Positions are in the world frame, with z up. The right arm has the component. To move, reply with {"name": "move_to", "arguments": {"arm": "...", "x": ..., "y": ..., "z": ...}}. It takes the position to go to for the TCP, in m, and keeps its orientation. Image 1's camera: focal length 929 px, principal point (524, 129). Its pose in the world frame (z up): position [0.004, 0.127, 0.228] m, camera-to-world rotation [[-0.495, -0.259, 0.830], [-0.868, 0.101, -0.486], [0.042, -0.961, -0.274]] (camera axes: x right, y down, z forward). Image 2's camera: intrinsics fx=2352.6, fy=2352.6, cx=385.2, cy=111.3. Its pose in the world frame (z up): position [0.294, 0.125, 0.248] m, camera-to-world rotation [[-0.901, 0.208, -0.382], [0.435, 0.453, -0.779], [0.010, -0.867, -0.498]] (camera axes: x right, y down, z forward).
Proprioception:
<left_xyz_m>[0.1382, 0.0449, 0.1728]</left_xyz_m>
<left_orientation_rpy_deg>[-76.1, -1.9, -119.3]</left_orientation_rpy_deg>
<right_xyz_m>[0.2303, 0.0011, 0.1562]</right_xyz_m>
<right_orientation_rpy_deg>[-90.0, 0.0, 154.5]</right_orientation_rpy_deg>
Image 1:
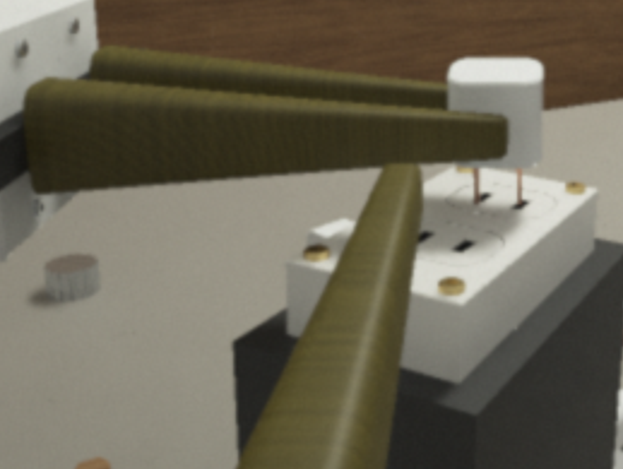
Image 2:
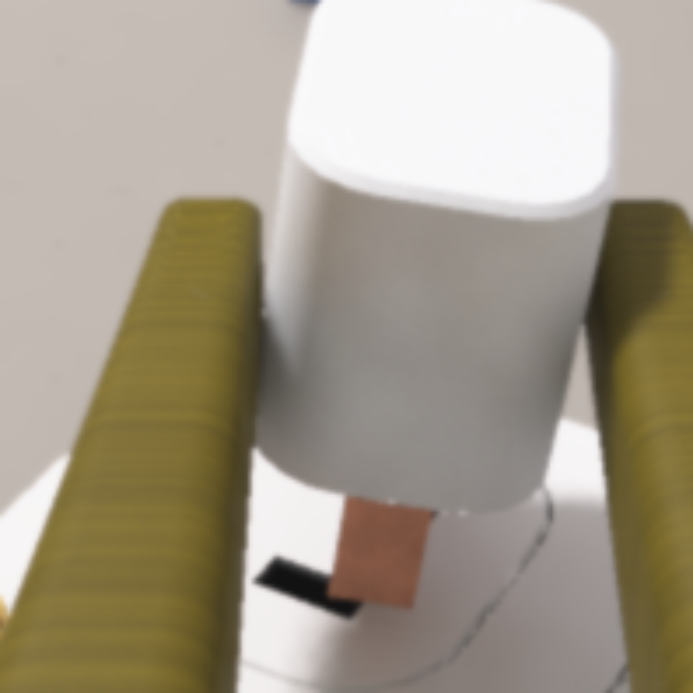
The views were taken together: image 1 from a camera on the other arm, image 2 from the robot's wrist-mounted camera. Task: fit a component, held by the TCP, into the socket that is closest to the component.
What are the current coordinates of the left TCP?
[0.1382, 0.0449, 0.1728]
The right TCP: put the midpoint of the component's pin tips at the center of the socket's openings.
{"name": "move_to", "arguments": {"arm": "right", "x": 0.2315, "y": -0.0007, "z": 0.1554}}
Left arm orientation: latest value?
[-76.1, -1.9, -119.3]
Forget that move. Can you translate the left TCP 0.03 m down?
{"name": "move_to", "arguments": {"arm": "left", "x": 0.1382, "y": 0.0449, "z": 0.1428}}
